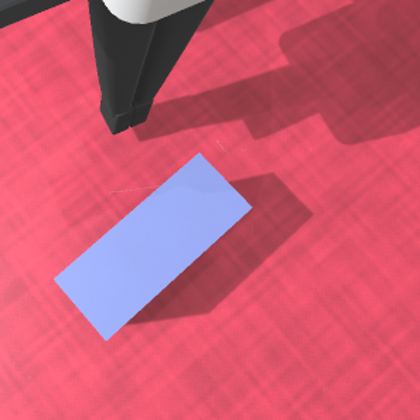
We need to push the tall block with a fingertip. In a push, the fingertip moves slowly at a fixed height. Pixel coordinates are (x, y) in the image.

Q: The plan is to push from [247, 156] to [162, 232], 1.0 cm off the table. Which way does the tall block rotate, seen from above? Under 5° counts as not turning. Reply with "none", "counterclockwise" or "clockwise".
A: none
